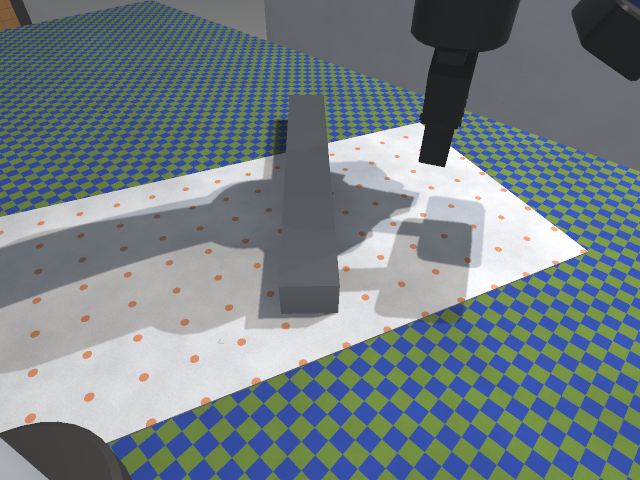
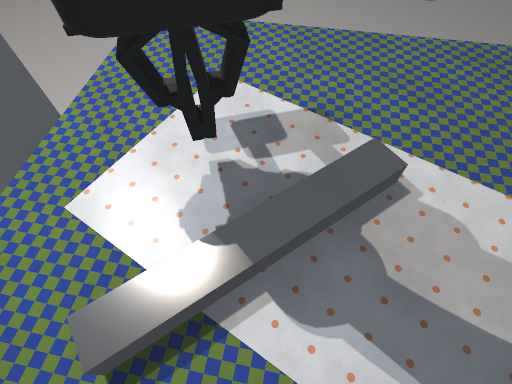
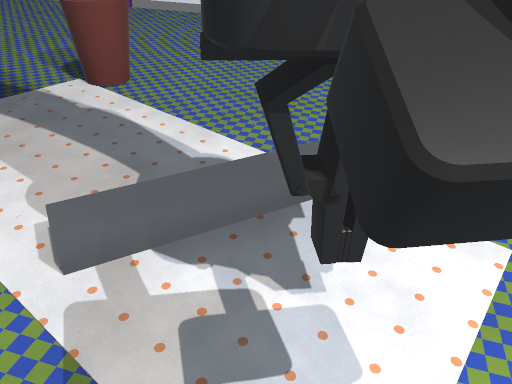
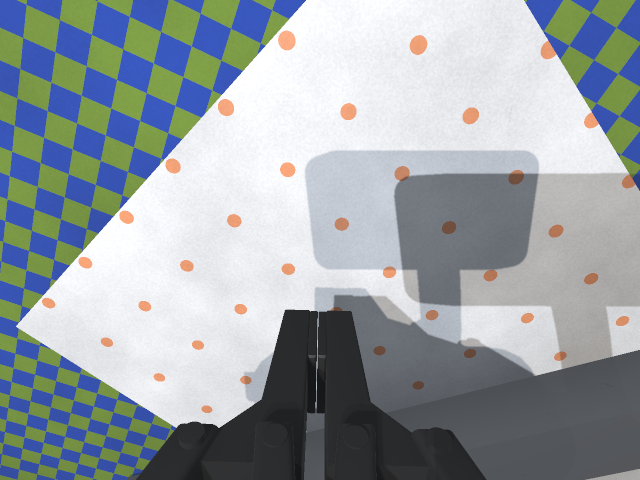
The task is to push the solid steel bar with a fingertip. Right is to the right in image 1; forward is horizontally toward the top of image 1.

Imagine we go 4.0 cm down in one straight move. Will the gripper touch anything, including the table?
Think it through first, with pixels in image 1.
Path of the gripper's tip: (433, 158) to (424, 200)
Height above the table: 3.4 cm to -0.5 cm
After 3.5 cm, a finger hits the table at (413, 194).
Answer: Yes.
